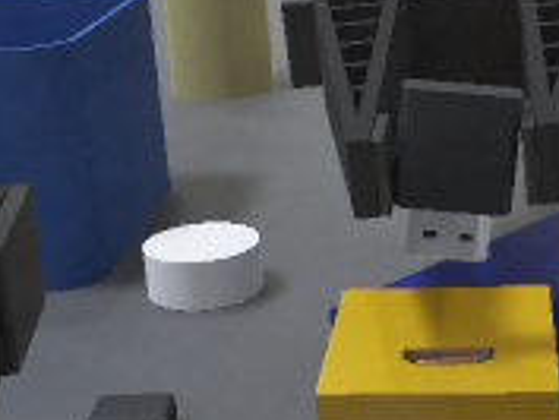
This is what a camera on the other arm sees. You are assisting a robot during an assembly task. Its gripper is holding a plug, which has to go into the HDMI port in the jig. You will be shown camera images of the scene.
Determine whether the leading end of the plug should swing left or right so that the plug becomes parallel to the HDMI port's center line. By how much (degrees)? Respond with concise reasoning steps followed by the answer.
Leading end at (446, 255)
20 mm back along its center line: (457, 143)
If it were straight, that would be at (441, 144)
The difference has a component of 15.4 px right
At about 5.99 px/mm, that's 15.4 / 5.99 = 2.6 mm
Its back end leans asin(2.6 / 20) = 7° that way, so its leading end points left
Answer: Right, 7 degrees

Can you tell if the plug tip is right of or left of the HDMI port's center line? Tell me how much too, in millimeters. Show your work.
Leading end at (446, 255), HDMI port at (448, 356)
Gap along the axis ≈ 17.1 mm
Pushed straight in, it lands at (449, 346)
Its miss has a component of 2.1 px right
Scale that way ≈ 5.71 px/mm
Offset = 2.1 / 5.71 = 0.4 mm
Answer: Right, 0.4 mm
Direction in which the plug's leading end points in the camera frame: [-0.06, 0.94, 0.33]
